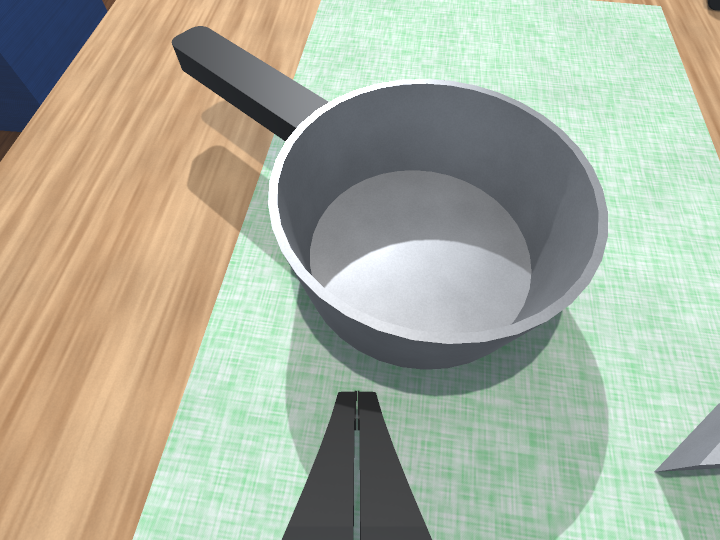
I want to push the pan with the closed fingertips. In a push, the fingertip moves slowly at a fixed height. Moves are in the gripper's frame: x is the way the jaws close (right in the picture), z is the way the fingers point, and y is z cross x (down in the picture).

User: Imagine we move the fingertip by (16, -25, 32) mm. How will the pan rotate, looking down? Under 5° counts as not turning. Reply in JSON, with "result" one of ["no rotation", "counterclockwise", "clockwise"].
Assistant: {"result": "no rotation"}
